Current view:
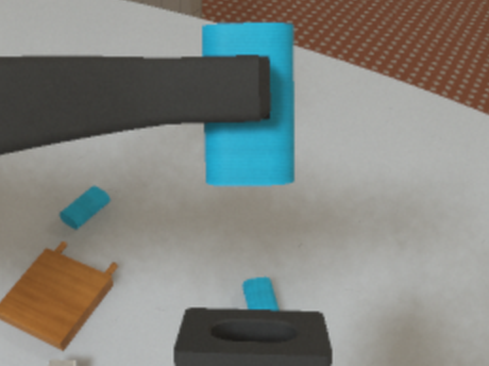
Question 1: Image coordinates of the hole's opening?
x=253, y=329
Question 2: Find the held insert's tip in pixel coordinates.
x=250, y=181
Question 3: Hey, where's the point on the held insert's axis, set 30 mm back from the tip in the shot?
x=247, y=28
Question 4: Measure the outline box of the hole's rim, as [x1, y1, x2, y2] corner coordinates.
[210, 319, 297, 341]
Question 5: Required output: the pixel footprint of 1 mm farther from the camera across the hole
1.8
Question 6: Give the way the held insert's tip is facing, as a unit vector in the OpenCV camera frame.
[0.01, 0.92, 0.38]
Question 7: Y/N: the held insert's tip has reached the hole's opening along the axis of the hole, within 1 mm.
no
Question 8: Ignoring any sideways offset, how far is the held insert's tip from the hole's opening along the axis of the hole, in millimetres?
31 mm
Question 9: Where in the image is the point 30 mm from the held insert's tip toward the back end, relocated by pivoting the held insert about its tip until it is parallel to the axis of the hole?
x=254, y=28
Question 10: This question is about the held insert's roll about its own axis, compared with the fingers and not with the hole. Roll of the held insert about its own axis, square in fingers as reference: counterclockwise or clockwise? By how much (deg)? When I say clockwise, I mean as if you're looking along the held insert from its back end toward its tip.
0.0 deg
